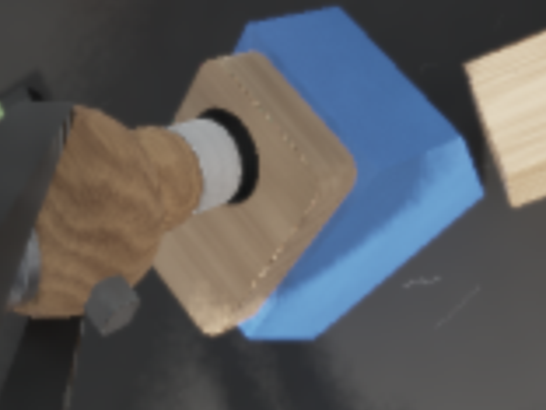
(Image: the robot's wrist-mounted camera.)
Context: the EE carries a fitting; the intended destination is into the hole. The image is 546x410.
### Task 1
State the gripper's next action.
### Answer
It's lined up and straight, so guide it straight in.
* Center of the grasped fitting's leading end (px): (211, 161)
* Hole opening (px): (223, 157)
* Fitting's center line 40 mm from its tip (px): (58, 211)
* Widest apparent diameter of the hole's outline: 93 px
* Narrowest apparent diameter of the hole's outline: 61 px
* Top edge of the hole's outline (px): (208, 112)
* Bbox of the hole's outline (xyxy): [191, 111, 256, 201]
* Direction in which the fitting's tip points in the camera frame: [0.70, -0.31, 0.64]
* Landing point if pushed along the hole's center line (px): (223, 157)
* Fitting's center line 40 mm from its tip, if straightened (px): (58, 211)
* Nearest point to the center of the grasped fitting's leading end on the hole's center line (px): (211, 161)
